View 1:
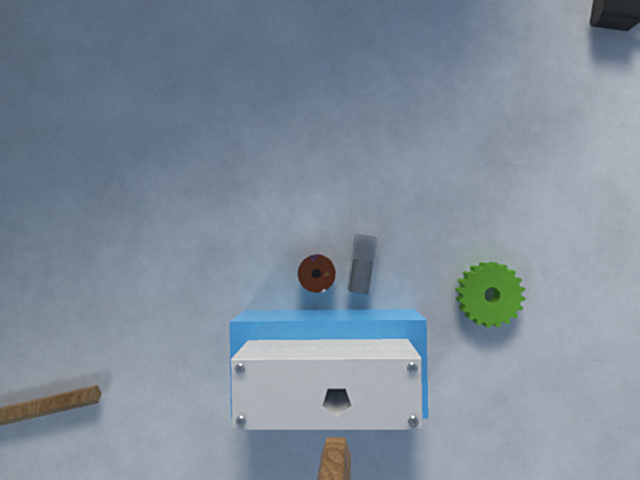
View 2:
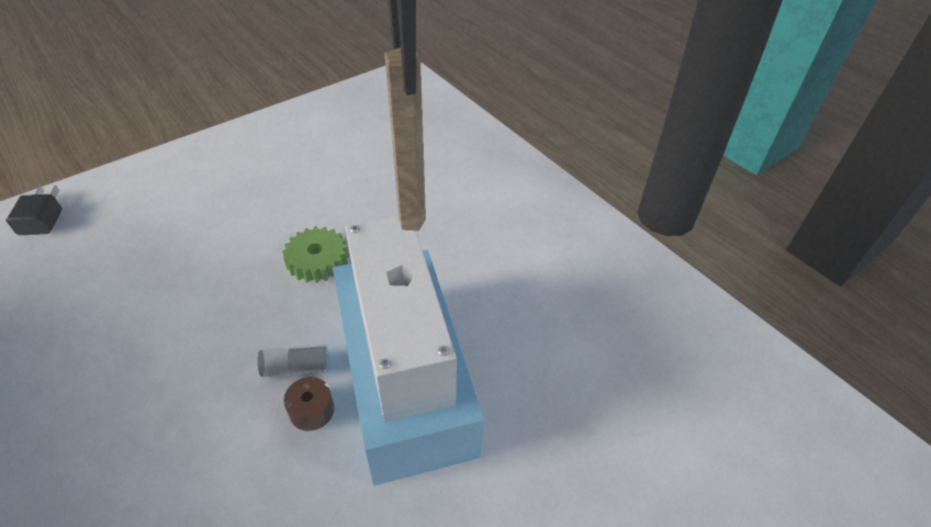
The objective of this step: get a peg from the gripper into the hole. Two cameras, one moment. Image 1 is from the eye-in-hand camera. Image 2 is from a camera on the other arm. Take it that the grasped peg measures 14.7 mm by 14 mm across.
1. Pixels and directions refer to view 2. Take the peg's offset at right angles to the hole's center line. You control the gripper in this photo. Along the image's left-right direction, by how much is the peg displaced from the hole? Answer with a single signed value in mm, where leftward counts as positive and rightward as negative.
-8.6 mm
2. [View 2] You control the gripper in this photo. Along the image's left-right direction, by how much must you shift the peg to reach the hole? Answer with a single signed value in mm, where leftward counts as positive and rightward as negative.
+8.6 mm
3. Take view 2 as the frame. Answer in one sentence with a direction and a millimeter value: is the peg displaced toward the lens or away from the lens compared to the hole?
It is displaced 1.0 mm away from the lens.
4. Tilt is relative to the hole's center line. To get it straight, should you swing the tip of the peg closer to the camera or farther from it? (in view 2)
closer
